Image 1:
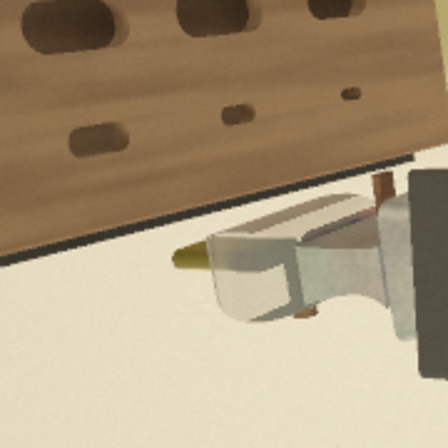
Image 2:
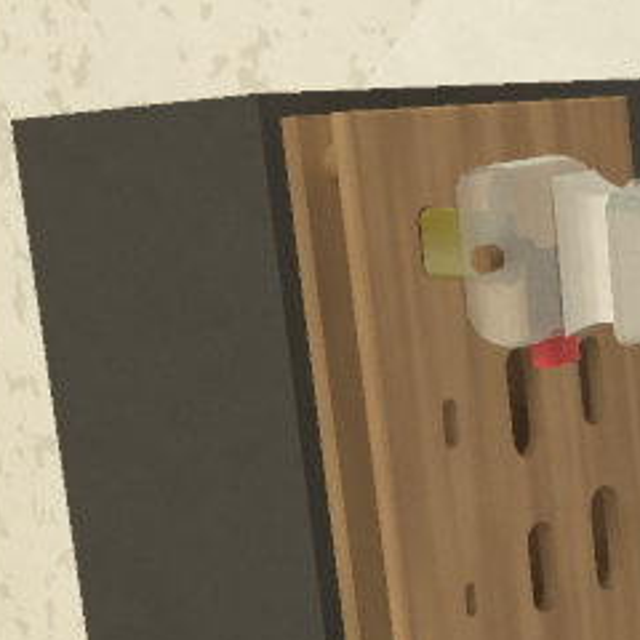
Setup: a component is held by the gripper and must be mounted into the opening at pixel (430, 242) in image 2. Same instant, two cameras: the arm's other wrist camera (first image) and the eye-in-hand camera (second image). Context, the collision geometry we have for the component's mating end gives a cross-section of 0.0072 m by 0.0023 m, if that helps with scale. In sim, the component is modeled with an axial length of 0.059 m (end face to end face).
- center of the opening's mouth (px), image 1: (99, 139)
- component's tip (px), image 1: (195, 253)
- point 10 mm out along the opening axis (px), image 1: (163, 134)
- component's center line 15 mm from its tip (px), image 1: (308, 255)
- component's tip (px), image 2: (430, 243)
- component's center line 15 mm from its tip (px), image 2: (541, 250)
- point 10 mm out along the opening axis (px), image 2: (496, 240)
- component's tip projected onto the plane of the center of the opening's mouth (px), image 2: (341, 245)
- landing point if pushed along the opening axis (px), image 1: (112, 254)
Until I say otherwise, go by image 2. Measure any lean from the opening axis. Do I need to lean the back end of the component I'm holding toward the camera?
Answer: No.
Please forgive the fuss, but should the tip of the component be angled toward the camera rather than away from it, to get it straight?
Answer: Yes
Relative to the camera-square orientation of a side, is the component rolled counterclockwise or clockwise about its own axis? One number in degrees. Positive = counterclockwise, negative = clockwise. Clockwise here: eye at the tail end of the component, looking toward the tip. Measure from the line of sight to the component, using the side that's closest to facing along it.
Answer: +12
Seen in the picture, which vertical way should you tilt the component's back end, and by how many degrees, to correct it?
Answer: Up, 4°
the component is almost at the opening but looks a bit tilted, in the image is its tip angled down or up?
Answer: its tip is angled up.
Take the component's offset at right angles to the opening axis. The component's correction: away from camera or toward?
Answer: Away from the camera.
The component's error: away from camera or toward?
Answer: Toward the camera.
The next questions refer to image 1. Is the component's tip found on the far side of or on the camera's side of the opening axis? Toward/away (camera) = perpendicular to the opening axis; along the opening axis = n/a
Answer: far side
